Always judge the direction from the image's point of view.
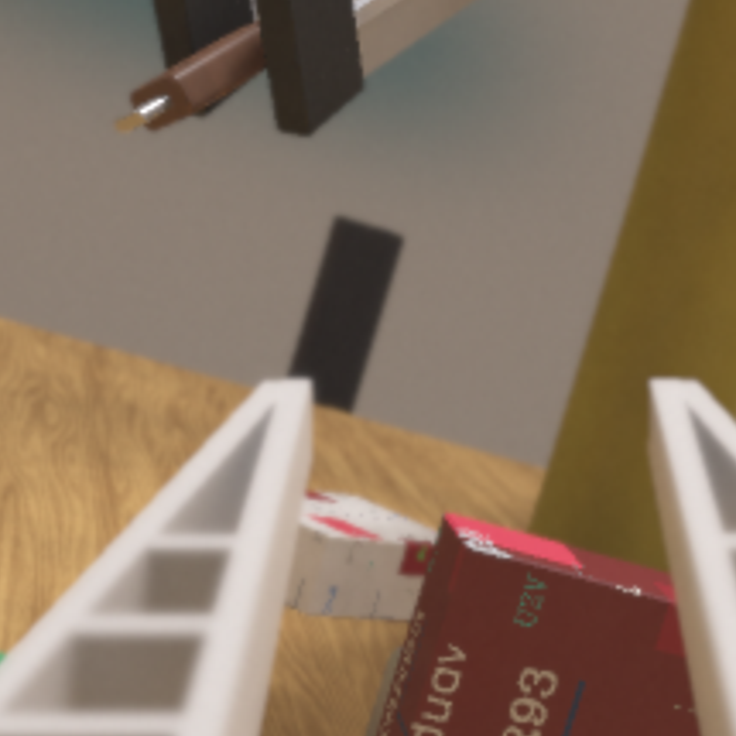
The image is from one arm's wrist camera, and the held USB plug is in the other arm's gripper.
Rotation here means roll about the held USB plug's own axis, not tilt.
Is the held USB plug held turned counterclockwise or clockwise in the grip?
counterclockwise
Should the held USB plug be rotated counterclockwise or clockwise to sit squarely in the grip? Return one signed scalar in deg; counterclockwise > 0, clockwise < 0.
-29
